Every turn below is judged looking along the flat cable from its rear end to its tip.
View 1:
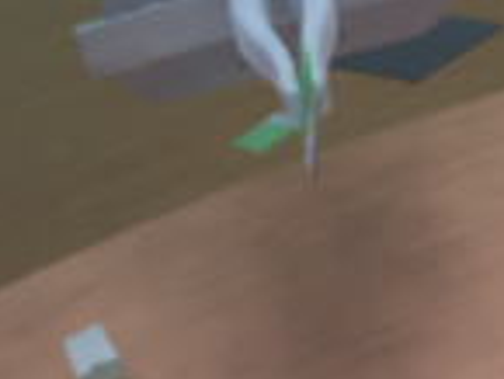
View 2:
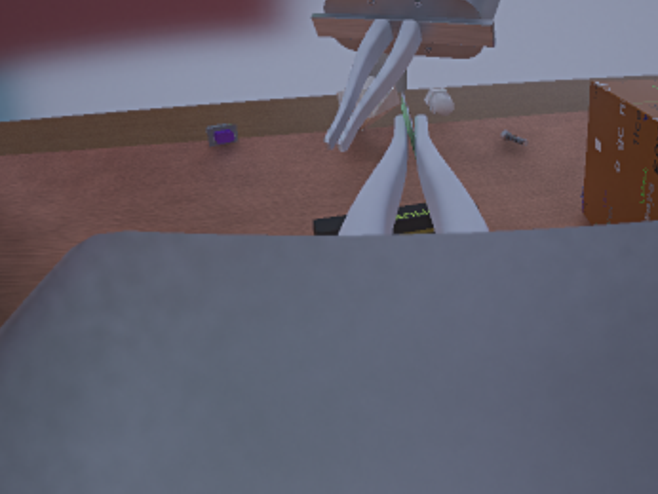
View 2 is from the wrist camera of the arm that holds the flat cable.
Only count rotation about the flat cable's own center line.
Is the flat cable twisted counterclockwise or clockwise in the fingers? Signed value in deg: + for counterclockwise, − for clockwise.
+15
